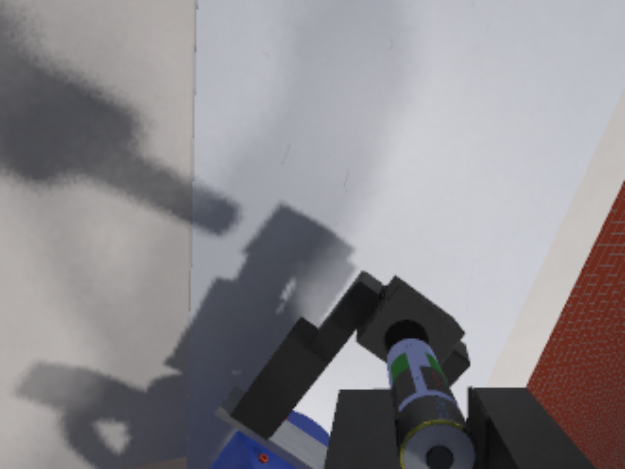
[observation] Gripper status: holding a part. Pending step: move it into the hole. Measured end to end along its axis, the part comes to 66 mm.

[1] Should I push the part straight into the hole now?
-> Yes. It's lined up and straight, so guide it straight in.
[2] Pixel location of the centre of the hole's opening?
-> (406, 341)
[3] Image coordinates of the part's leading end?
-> (410, 361)
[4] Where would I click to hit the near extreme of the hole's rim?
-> (400, 320)
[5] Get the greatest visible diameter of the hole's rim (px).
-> 45 px
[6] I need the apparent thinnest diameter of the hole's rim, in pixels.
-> 43 px
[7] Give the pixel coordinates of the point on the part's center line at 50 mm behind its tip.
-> (429, 425)
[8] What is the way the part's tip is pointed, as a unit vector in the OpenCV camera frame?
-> [-0.01, -0.18, 0.98]
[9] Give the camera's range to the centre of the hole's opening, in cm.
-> 19.0 cm
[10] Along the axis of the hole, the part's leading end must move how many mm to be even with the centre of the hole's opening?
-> Can't tell exactly from this far: roughly 12 to 32 mm. A closer look would help.
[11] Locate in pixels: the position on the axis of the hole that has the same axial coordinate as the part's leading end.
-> (411, 361)
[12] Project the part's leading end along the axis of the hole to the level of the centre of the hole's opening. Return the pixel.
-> (405, 341)
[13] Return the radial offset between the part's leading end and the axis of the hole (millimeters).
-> 0.3 mm
